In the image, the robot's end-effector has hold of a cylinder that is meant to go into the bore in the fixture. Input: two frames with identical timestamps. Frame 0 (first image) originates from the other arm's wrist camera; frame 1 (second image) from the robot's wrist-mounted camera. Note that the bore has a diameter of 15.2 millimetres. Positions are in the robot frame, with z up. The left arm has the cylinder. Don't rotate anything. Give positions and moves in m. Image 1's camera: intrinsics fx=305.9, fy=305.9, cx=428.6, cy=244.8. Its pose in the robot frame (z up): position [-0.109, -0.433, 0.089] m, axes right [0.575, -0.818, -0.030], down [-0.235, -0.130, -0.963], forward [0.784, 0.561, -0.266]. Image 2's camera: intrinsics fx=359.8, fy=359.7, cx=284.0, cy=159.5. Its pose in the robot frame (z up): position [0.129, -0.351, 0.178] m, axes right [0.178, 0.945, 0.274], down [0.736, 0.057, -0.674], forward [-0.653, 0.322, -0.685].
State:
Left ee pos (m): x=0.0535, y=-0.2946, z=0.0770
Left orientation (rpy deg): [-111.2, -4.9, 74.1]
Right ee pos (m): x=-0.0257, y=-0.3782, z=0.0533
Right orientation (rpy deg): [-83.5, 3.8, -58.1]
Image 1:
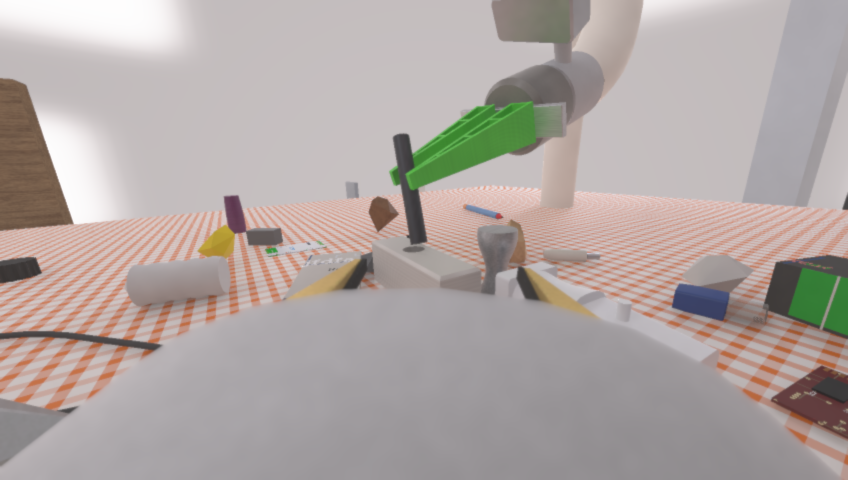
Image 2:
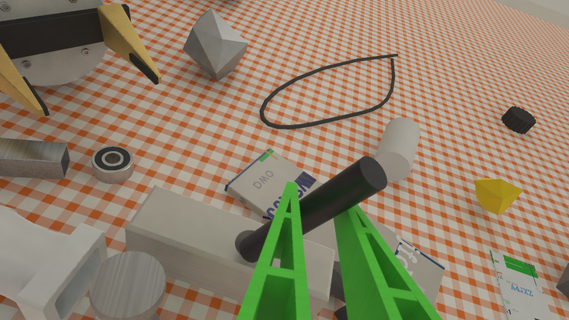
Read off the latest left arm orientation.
[-111.2, -4.9, 74.1]
